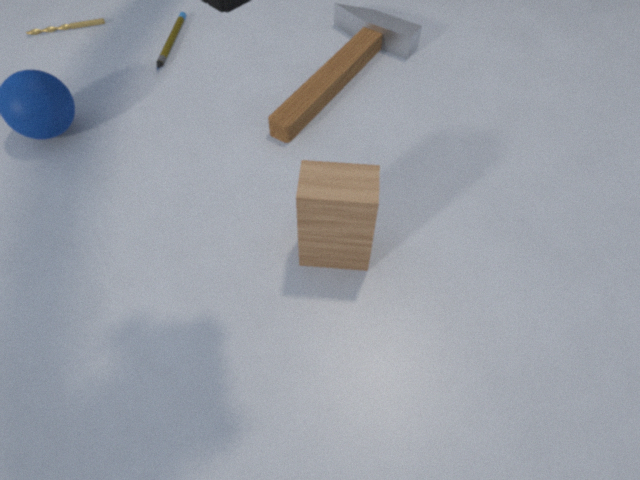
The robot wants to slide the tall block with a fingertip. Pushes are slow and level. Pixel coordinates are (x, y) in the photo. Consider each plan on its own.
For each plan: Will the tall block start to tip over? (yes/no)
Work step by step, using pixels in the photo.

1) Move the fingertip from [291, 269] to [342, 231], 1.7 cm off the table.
Center of mass: [336, 218]
The push is 1.7 cm up, and the edge of the base is 1.8 cm past the center of mass.
Tipping takes table friction over about 1.1, and most tables have less.
Answer: no

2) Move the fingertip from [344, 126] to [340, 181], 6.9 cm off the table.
Center of mass: [336, 218]
The push is 6.9 cm up, and the edge of the base is 1.6 cm past the center of mass.
Tipping takes table friction over about 0.2, and most tables have more.
Answer: yes

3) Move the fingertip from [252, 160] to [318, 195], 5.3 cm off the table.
Center of mass: [336, 218]
The push is 5.3 cm up, and the edge of the base is 2.9 cm past the center of mass.
Tipping takes table friction over about 0.5, and most tables have less.
Answer: no
